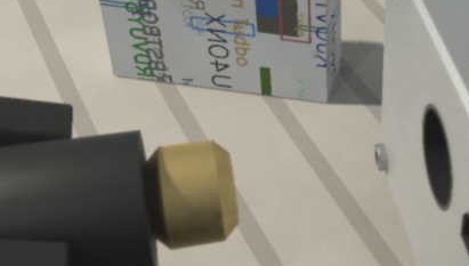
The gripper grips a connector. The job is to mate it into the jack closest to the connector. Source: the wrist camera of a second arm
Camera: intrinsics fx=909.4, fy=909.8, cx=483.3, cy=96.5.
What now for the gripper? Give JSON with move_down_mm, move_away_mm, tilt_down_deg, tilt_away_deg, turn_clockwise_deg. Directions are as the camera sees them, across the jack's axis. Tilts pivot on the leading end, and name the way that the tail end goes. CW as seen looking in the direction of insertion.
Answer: {"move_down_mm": -0.1, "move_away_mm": 0.1, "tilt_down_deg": 0, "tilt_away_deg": 0, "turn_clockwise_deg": 0}

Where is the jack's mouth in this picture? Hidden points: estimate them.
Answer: x=436, y=157

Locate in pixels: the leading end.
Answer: x=234, y=187

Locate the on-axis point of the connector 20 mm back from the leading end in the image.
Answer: x=110, y=206

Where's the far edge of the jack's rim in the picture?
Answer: x=425, y=158

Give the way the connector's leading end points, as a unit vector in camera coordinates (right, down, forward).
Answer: [0.94, -0.12, 0.30]

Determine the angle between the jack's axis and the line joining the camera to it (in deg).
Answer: 75.8

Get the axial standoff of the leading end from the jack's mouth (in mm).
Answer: 37

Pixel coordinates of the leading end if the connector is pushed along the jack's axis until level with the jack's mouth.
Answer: x=436, y=157

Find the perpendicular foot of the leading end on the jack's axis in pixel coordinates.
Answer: x=233, y=187

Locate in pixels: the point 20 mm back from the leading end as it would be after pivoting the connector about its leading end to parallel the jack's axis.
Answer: x=110, y=206

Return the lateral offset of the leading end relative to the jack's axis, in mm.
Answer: 0
